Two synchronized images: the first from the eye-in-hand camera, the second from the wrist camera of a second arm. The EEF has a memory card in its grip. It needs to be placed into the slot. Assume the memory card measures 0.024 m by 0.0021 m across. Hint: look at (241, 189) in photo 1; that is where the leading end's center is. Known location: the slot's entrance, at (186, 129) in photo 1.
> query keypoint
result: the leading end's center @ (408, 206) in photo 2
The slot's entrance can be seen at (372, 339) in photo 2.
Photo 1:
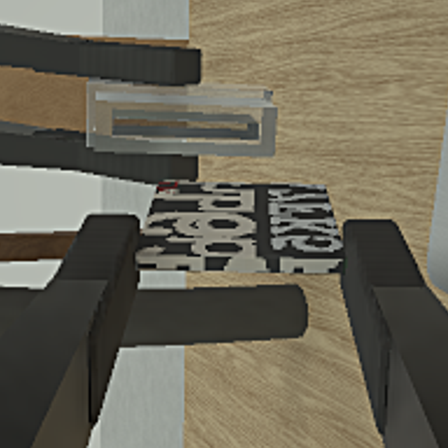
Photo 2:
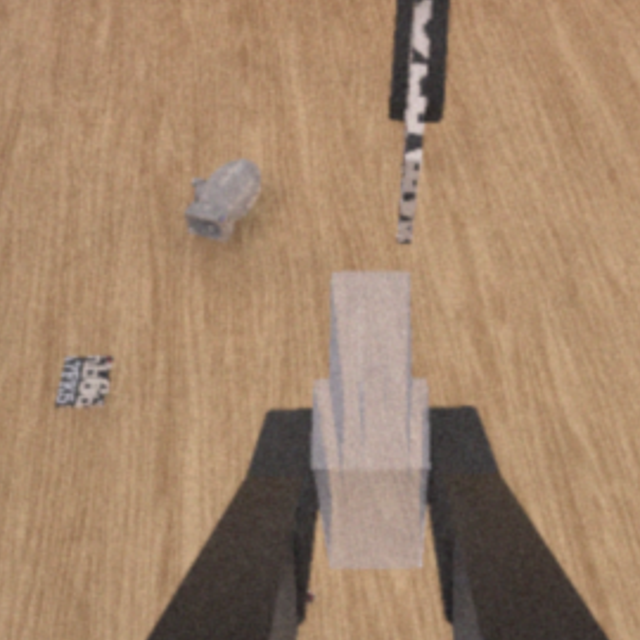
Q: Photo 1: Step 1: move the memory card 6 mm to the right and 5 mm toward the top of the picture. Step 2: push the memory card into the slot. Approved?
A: Not yet. That move goes the wrong way. Tilt the memory card's tail end 8 degrees to the right and 4 degrees toward the top of the picture, pivoting on its leading end. Turn it 3 degrees clockwise, as seen from its tail end. Move the memory card 6 mm to the left and 5 mm toward the top of the picture. Then slide it straight in.
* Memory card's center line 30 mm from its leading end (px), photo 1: (240, 258)
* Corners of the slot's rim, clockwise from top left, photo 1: (113, 118), (259, 124), (258, 140), (112, 135)
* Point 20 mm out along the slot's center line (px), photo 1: (198, 149)
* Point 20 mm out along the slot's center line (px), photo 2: (372, 207)
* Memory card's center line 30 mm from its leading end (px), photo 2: (419, 27)
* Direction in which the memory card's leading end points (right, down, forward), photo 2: [-0.08, 0.94, -0.32]
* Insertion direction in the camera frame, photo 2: [-0.01, 0.89, -0.46]
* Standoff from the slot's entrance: 25 mm
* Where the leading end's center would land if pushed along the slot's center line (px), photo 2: (411, 362)
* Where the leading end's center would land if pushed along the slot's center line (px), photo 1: (220, 159)
